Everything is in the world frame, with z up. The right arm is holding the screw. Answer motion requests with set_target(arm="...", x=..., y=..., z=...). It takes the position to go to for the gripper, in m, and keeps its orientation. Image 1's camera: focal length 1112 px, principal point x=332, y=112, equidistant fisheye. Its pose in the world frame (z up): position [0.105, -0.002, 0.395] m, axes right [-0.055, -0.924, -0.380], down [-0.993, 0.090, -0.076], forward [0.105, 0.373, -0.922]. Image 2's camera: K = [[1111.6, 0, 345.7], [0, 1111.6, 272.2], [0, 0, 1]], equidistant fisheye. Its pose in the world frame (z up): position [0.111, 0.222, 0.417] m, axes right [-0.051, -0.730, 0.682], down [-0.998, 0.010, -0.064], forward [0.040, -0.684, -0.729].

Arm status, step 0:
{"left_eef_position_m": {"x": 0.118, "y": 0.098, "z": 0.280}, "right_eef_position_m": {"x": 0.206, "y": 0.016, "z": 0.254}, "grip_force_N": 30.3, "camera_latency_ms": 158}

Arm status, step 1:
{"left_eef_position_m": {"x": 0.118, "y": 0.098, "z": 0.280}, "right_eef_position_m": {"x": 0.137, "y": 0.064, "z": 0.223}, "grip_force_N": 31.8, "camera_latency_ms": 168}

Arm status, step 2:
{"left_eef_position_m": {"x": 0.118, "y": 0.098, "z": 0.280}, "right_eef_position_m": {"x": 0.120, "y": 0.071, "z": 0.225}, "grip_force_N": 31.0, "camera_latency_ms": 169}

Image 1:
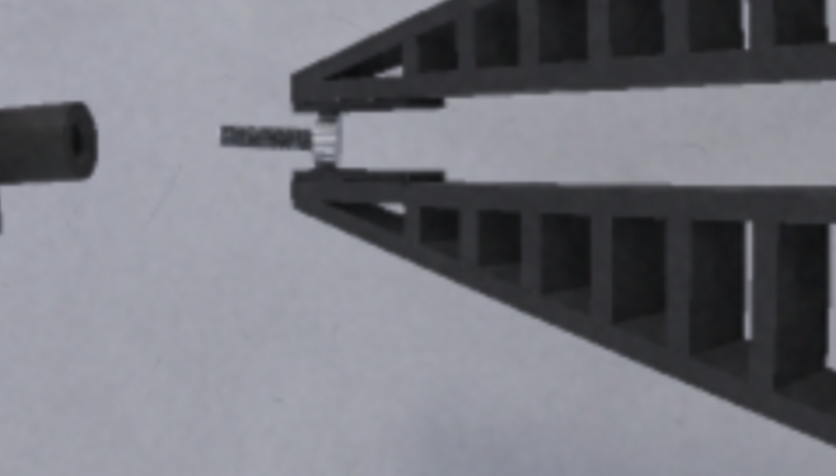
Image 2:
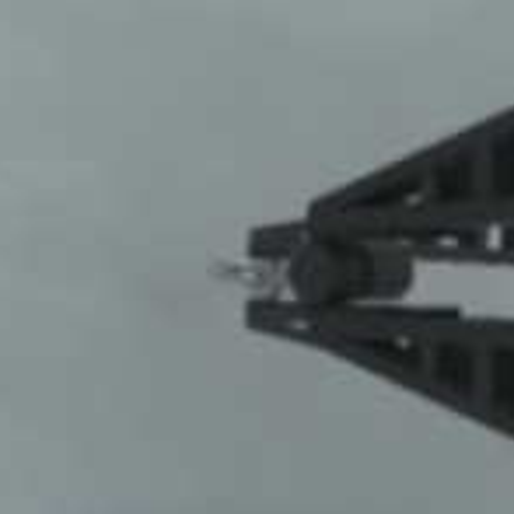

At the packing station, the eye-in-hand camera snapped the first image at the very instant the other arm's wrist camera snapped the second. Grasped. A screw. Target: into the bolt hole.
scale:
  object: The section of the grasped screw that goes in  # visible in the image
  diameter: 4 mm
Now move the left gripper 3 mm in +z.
set_target(arm="left", x=0.118, y=0.098, z=0.283)

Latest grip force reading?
31.0 N
